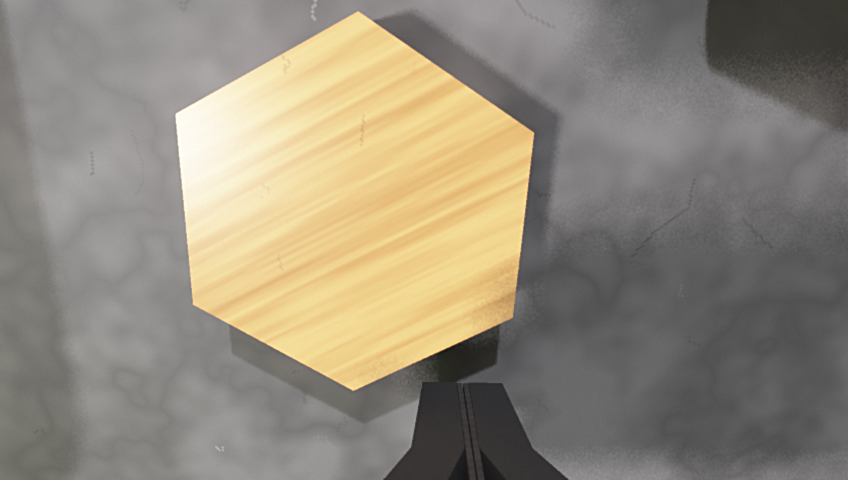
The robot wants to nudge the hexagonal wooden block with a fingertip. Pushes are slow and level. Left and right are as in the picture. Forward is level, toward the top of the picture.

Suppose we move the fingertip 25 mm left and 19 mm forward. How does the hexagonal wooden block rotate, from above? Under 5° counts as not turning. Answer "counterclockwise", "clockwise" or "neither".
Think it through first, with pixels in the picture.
The push goes from [461, 405] to [327, 320].
In the picture, it goes mostly left.
The center of mass is at [360, 211].
The push's line passes below the center of mass.
Pushing left, below the center of mass, turns it clockwise.
Answer: clockwise
